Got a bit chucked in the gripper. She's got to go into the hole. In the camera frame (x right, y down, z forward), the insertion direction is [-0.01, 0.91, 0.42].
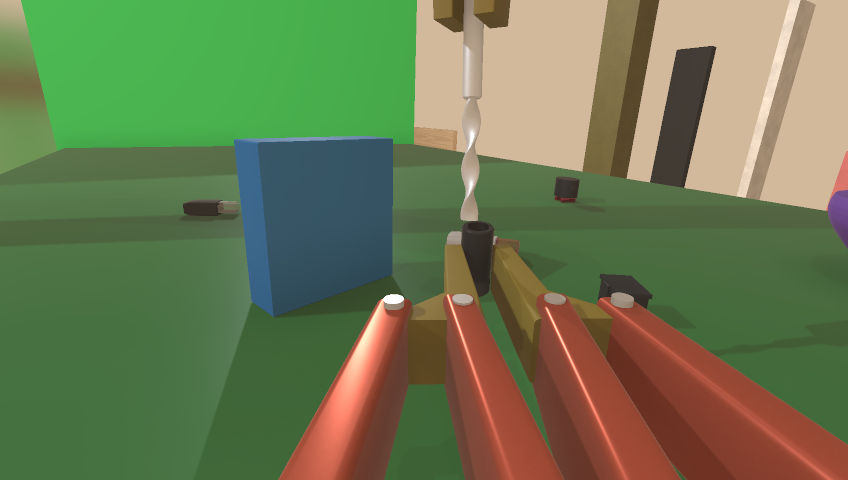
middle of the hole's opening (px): x=478, y=226
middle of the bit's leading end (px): x=469, y=220
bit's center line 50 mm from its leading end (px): x=473, y=50
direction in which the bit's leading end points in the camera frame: [0.01, 0.97, 0.26]
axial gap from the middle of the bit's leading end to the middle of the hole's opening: 2.1 mm
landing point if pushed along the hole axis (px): x=468, y=226
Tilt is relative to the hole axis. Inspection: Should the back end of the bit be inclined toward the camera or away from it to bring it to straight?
The back end should be inclined 10° toward the camera.
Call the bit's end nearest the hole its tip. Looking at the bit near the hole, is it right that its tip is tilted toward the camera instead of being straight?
Yes
